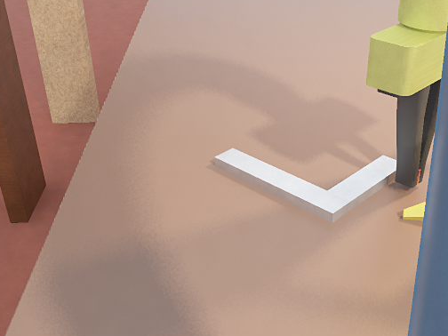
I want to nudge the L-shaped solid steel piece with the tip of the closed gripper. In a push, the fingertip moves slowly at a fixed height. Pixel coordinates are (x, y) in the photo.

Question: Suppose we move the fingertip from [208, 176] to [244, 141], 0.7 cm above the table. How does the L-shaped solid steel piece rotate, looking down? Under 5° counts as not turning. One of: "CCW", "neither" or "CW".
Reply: CW
